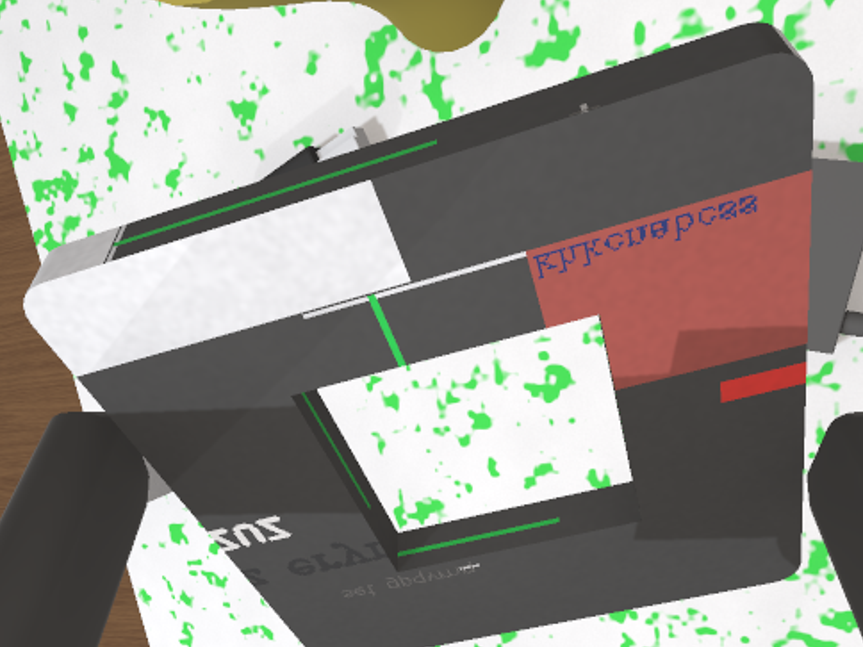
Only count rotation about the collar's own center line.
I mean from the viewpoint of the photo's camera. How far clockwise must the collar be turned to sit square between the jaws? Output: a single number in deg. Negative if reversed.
17

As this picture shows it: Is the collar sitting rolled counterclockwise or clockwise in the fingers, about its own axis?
counterclockwise

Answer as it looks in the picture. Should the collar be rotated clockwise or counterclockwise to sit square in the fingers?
clockwise

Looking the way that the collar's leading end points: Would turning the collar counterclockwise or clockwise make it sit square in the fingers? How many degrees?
clockwise, 17°
